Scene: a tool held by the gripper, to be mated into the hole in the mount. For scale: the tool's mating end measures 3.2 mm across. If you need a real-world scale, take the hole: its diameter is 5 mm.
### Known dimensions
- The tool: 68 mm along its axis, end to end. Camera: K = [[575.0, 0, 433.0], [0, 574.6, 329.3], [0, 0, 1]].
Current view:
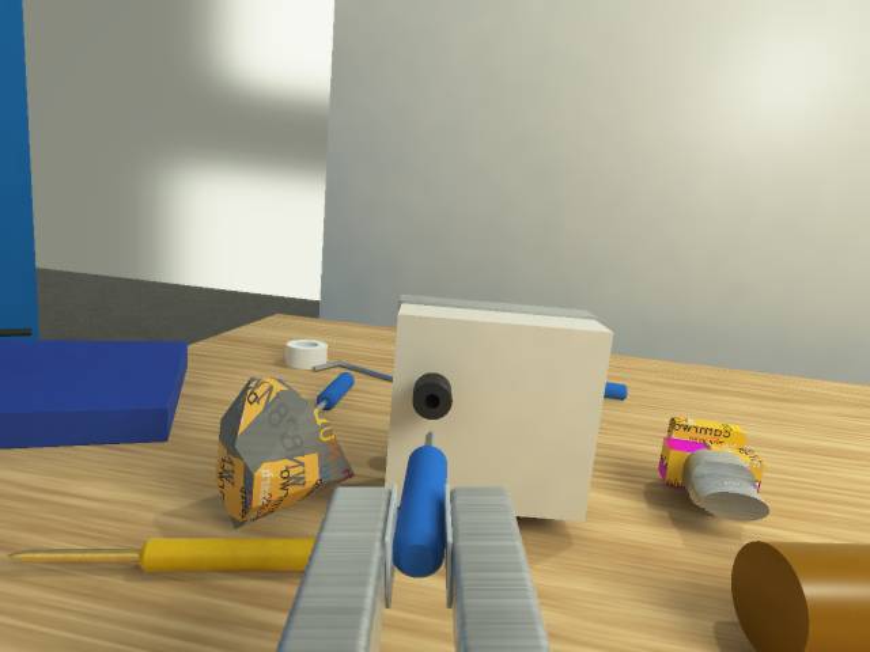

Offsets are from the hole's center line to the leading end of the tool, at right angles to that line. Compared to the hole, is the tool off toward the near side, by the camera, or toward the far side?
Toward the far side, 7.1 mm.
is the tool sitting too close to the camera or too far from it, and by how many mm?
too far from the camera, 7.1 mm
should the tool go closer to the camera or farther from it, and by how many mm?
closer to the camera, 7.1 mm
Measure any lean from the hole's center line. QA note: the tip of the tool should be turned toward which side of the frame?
Left
